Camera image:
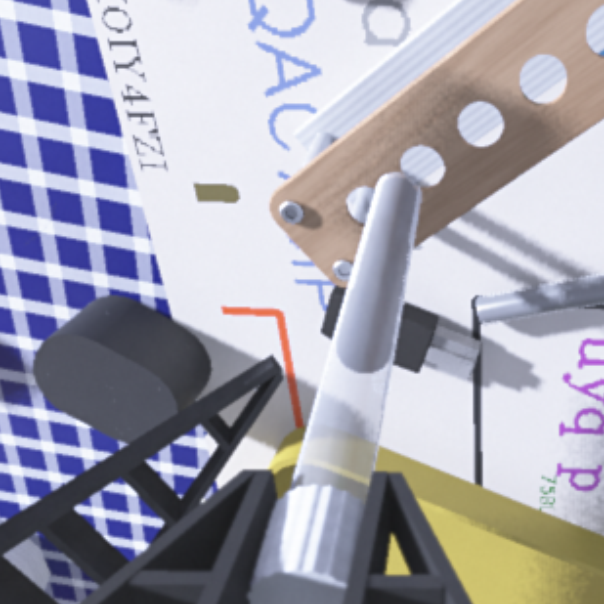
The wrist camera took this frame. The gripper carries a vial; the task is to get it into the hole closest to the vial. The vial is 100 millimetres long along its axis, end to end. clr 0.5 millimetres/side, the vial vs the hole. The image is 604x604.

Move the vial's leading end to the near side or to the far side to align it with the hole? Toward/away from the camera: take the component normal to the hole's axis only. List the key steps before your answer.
Tip at (399, 192), hole at (422, 168)
Gap along the axis ≈ 23.9 mm
Pushed straight in, it lands at (409, 147)
Its miss has a component of 16.7 px to the near side
Scale that way ≈ 4.57 px/mm
Offset = 16.7 / 4.57 = 3.7 mm
=> Far side
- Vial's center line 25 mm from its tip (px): (385, 252)
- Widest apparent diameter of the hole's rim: 46 px
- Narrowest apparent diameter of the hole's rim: 43 px
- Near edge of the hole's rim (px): (426, 146)
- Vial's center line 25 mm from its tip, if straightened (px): (385, 252)
